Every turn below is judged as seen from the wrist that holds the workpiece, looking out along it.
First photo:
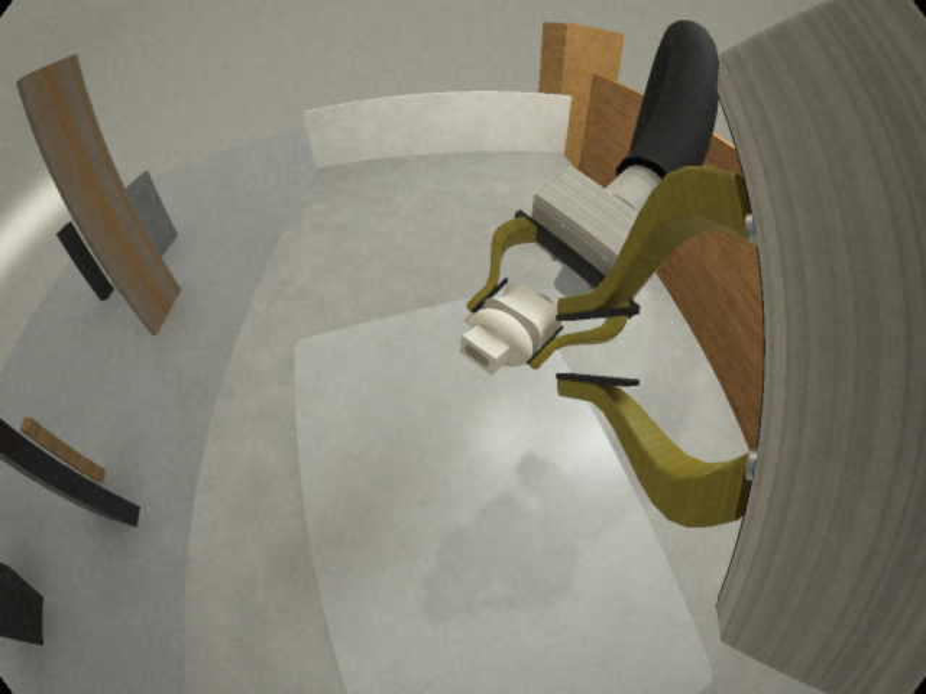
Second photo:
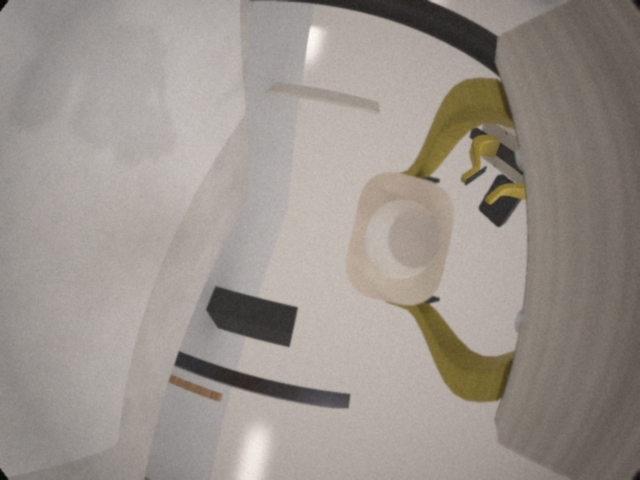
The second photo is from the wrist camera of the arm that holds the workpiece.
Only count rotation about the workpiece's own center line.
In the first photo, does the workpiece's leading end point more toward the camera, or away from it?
Toward
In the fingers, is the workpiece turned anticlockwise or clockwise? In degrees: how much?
Clockwise, 12.7 degrees
